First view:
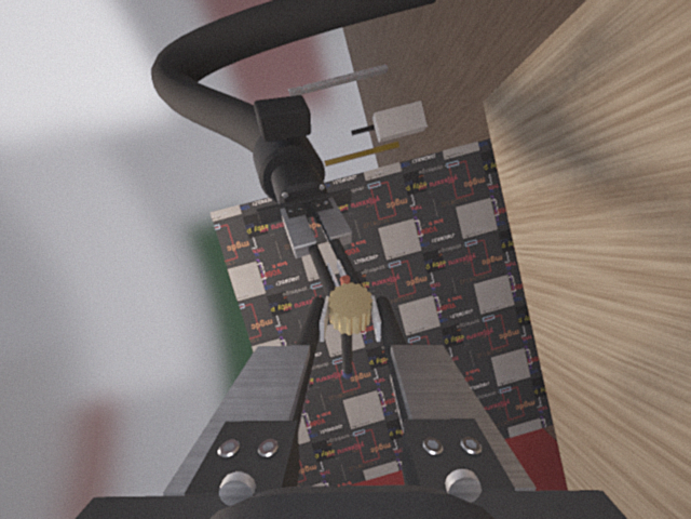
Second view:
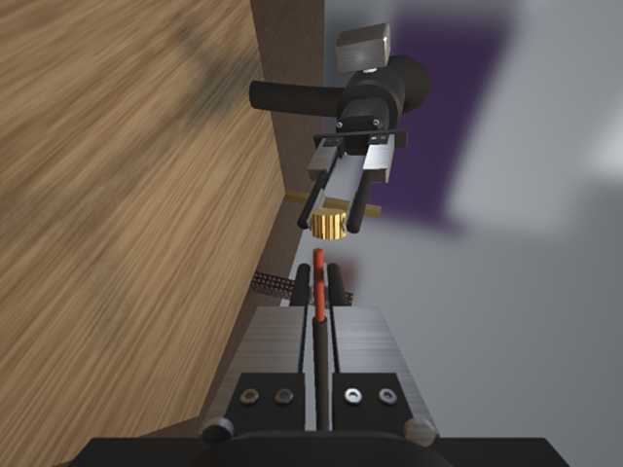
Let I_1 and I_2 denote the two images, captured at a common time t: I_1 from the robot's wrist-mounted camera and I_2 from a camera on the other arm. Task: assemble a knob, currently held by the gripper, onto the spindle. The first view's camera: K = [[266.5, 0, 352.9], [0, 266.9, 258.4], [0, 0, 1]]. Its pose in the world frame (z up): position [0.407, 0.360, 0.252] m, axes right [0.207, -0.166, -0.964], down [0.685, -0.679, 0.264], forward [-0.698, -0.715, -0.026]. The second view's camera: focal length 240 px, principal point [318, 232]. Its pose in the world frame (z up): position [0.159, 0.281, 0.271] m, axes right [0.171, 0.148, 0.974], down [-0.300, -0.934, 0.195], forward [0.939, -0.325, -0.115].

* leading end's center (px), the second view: [328, 234]
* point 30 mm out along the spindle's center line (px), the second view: [316, 200]
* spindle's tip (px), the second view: [317, 249]
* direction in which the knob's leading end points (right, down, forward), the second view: [0.03, 0.95, 0.30]
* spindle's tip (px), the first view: [345, 278]
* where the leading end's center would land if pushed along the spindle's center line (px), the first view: [350, 316]
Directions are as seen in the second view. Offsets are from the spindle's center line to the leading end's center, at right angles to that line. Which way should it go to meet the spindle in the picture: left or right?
Left
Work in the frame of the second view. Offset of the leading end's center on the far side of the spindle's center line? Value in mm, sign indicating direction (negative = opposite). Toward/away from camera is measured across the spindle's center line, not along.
29.6
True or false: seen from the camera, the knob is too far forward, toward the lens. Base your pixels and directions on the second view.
False
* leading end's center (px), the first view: [350, 316]
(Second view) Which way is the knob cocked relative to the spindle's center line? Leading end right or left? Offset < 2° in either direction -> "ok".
ok
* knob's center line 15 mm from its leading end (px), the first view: [350, 301]
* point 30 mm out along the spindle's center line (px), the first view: [344, 244]
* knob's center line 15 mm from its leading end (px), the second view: [328, 213]
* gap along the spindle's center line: 0.1 mm
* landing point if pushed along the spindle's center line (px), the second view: [328, 234]
